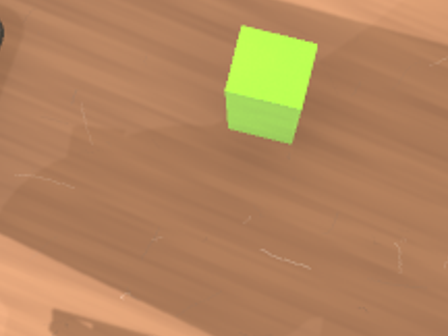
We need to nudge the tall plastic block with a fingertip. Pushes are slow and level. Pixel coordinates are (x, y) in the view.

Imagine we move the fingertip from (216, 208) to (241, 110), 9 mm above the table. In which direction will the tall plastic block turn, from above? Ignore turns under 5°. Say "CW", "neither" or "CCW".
CW
